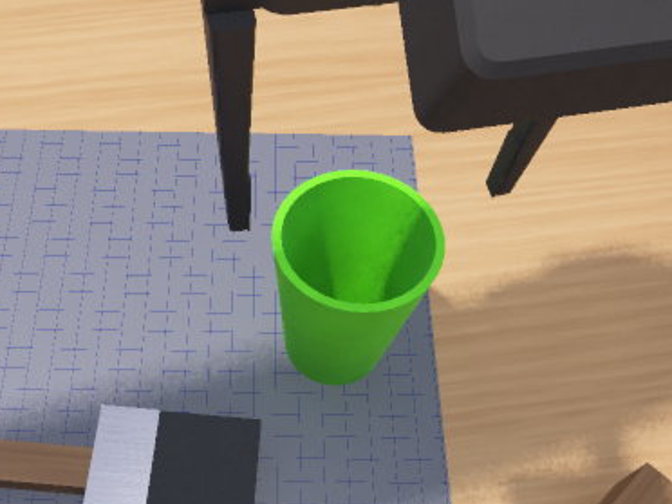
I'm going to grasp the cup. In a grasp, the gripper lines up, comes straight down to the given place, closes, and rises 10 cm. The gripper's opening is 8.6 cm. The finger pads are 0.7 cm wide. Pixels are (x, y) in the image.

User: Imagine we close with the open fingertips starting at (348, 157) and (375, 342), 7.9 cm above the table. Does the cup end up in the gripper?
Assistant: Yes
